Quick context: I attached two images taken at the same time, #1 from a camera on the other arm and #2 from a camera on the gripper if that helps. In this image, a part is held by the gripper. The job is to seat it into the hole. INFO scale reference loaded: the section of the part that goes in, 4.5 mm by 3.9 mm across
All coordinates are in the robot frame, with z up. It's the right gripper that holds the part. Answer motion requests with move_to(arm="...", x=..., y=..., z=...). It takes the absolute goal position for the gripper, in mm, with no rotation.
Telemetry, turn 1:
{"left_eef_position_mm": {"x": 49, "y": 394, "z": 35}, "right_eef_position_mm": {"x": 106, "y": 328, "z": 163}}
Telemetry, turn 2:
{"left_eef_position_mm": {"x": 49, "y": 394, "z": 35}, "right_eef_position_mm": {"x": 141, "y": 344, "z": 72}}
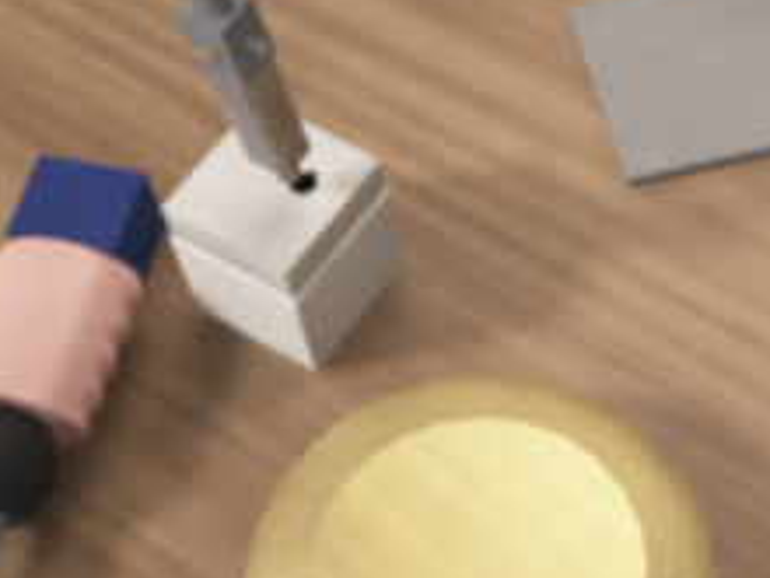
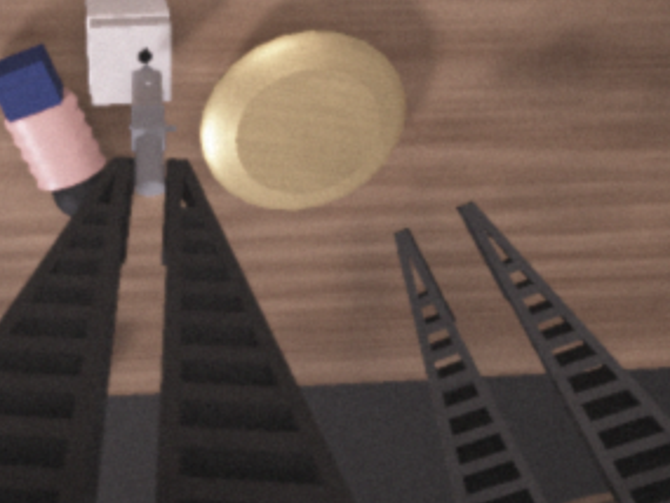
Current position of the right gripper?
{"x": 141, "y": 344, "z": 72}

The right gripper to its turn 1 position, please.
move_to(arm="right", x=106, y=328, z=163)

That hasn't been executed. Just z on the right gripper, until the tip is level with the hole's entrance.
move_to(arm="right", x=141, y=344, z=67)

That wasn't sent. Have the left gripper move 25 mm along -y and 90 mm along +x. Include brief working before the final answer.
Now at {"x": 49, "y": 394, "z": 35}
Move by {"x": 90, "y": -25, "z": 0}
x: 49 + 90 = 139
y: 394 - 25 = 369
z: 35 + 0 = 35
Answer: move_to(arm="left", x=139, y=369, z=35)
